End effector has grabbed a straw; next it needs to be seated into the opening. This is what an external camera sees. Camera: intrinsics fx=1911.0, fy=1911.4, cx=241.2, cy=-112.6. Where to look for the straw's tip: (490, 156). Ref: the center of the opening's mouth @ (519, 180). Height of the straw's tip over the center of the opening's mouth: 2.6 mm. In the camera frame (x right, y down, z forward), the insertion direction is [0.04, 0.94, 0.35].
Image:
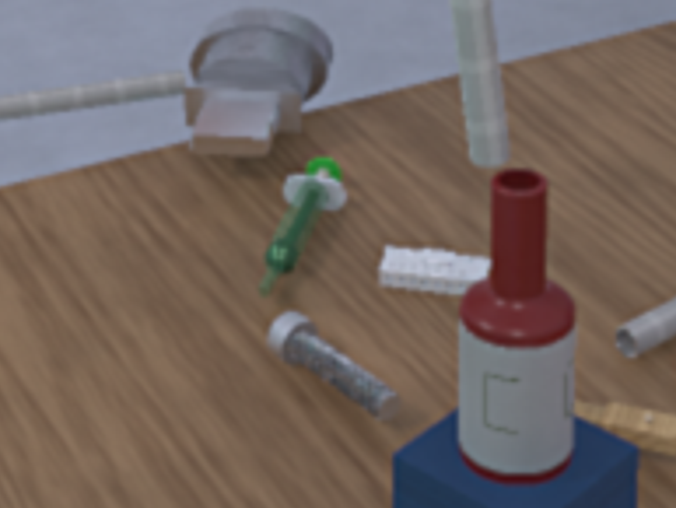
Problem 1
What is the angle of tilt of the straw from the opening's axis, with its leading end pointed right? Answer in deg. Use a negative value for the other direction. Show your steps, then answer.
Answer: Leading end at (490, 156)
30 mm back along its center line: (477, 55)
If it were straight, that would be at (491, 52)
The difference has a component of 13.7 px left
At about 3.95 px/mm, that's 13.7 / 3.95 = 3.5 mm
Its upper end leans asin(3.5 / 30) = 7° that way, so its leading end points right
So: 7
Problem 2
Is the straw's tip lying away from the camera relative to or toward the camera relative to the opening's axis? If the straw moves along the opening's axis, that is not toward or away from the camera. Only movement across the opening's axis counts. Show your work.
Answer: Leading end at (490, 156), opening at (519, 180)
Gap along the axis ≈ 2.6 mm
Pushed straight in, it lands at (490, 165)
Its miss has a component of 14.1 px away from the camera
Scale that way ≈ 1.88 px/mm
Offset = 14.1 / 1.88 = 7.5 mm
So: away
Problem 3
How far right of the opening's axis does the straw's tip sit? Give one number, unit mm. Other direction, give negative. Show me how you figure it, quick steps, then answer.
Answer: Leading end at (490, 156), opening at (519, 180)
Gap along the axis ≈ 2.6 mm
Pushed straight in, it lands at (490, 165)
Its miss has a component of 29.2 px left
Scale that way ≈ 3.9 px/mm
Offset = 29.2 / 3.9 = 7.5 mm
So: -7.5
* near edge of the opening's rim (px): (519, 191)
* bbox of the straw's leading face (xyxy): [470, 146, 510, 167]
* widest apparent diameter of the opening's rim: 43 px
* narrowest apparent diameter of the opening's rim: 21 px
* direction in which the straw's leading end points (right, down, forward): [0.16, 0.91, 0.38]
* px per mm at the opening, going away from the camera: 1.9
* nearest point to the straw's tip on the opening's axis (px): (519, 171)
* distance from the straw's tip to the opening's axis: 10.6 mm
